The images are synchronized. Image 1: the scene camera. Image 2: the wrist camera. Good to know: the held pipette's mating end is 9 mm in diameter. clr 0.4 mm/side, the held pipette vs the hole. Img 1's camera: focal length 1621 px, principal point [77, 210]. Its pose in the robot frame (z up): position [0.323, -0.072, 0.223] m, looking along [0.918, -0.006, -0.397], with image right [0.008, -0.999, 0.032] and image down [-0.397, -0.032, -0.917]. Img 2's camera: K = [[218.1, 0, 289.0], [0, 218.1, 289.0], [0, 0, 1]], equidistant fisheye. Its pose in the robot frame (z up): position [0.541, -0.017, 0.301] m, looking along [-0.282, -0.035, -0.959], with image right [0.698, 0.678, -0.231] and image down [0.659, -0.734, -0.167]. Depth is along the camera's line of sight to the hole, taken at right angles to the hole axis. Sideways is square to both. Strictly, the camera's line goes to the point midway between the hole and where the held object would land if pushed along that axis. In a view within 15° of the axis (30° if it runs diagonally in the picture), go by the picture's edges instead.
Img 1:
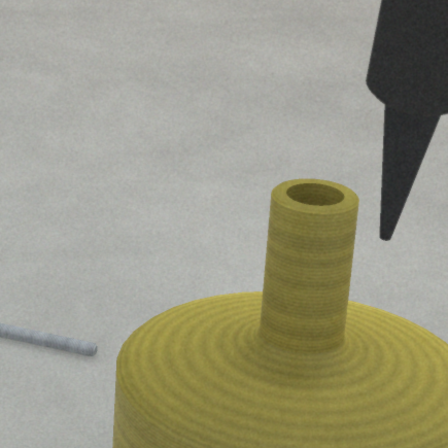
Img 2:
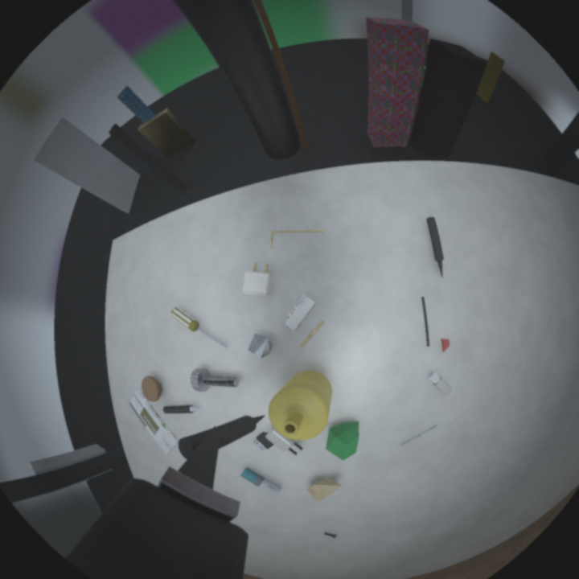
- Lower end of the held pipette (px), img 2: [264, 415]
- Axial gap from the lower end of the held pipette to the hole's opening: 3.5 mm
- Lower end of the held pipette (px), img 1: [385, 237]
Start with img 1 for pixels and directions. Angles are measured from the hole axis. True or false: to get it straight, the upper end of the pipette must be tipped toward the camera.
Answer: False
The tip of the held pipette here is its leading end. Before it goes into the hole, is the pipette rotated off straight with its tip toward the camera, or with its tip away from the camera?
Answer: It's rotated with its tip away from the camera.
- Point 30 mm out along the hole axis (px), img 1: [332, 23]
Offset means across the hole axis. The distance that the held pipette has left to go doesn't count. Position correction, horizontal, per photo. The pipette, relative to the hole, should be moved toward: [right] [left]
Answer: Left
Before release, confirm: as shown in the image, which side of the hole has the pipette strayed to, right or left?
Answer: Right
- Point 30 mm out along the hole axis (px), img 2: [281, 444]
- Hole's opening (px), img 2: [290, 428]
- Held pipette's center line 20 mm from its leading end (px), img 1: [409, 126]
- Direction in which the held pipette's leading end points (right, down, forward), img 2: [0.38, 0.25, 0.89]
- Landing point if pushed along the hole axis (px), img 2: [265, 414]
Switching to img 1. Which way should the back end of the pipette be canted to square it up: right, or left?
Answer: It should be canted left.
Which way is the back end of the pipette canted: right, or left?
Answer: It's canted right.
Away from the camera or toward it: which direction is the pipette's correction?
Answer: Away from the camera.
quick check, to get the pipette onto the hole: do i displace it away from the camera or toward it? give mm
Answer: away from the camera, 23.1 mm
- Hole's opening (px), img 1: [315, 194]
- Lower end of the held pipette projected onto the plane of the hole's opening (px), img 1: [382, 258]
